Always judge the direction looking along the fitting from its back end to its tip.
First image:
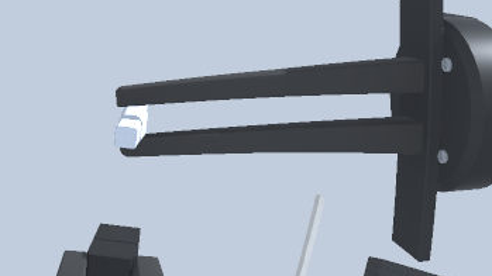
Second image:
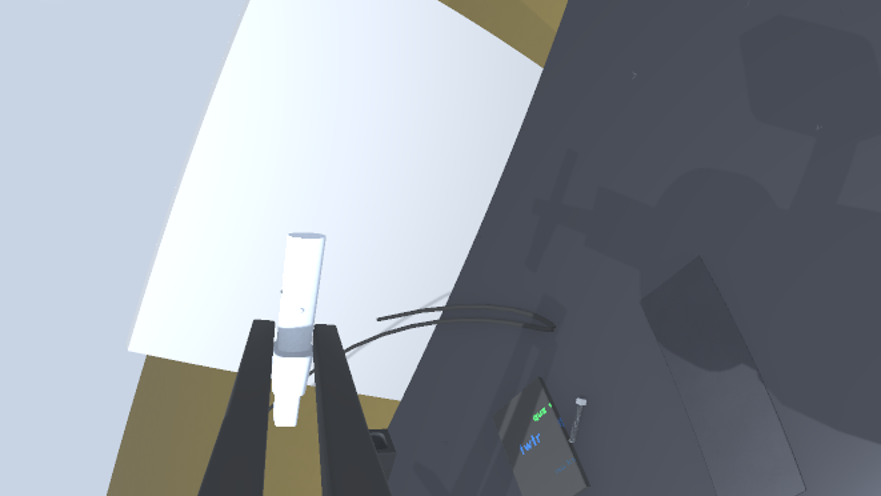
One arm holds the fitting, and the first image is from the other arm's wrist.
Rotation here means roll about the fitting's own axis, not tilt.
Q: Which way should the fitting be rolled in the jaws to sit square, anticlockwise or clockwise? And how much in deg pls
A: clockwise, 10°
